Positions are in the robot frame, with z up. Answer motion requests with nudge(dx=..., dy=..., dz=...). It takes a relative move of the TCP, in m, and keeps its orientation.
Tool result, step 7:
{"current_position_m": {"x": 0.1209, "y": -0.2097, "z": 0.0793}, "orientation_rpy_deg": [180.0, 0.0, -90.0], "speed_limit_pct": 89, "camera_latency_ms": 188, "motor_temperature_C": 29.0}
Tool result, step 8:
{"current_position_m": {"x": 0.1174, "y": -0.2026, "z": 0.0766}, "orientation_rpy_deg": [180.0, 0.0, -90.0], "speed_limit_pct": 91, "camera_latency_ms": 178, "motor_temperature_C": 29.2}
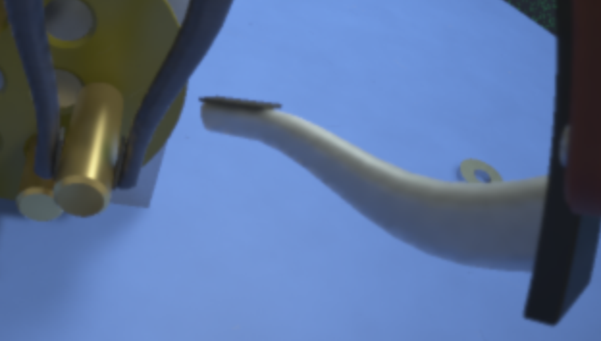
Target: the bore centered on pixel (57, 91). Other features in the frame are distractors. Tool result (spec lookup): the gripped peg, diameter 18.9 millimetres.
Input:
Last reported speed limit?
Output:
91%
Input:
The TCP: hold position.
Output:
nudge(dx=0.0000, dy=0.0000, dz=0.0000)
